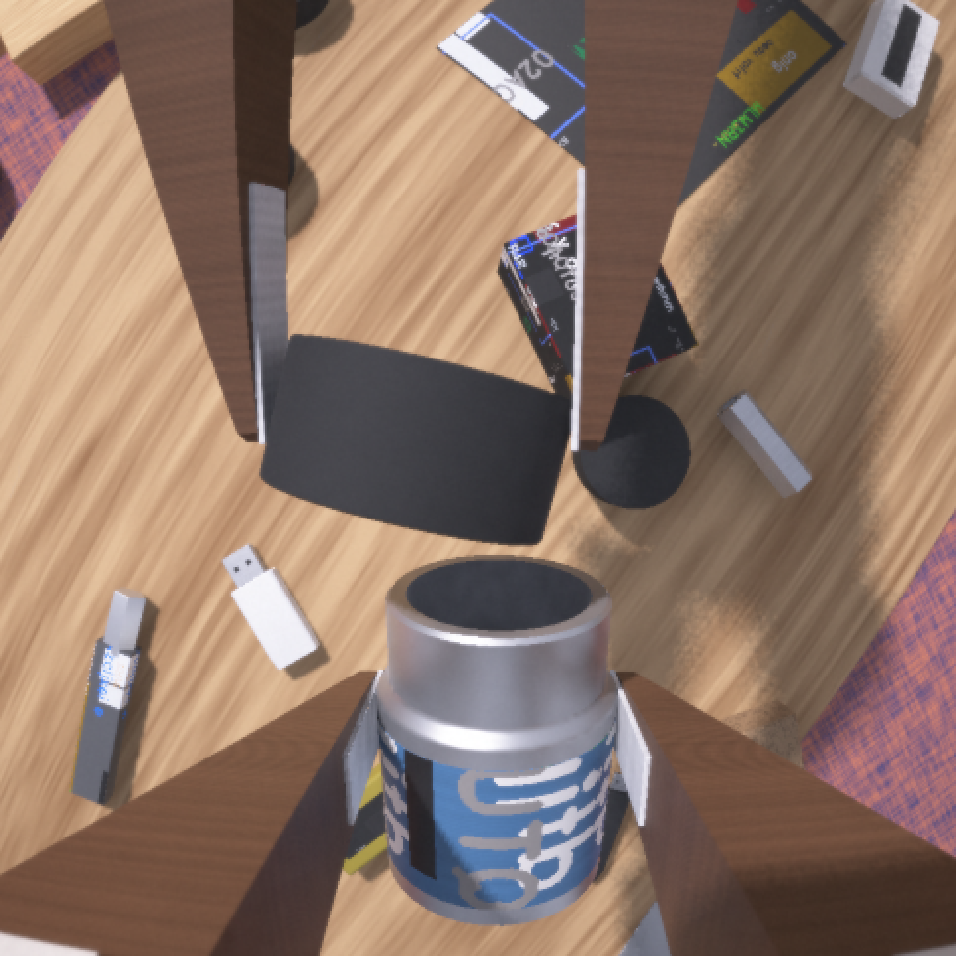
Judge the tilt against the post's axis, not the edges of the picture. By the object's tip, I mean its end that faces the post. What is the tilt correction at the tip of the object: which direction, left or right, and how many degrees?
Right, 14°
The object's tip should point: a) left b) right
b
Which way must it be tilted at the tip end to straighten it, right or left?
right
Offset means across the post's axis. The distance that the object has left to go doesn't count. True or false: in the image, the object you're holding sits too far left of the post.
True
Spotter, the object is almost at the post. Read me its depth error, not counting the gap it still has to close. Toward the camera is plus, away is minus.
+9 mm
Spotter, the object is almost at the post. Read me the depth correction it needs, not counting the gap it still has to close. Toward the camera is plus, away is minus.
-9 mm
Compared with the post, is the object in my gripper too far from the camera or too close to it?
It's too close to the camera.
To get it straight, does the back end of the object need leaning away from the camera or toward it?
Toward the camera
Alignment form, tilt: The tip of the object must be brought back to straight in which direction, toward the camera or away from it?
The tip must be brought back 10° away from the camera.
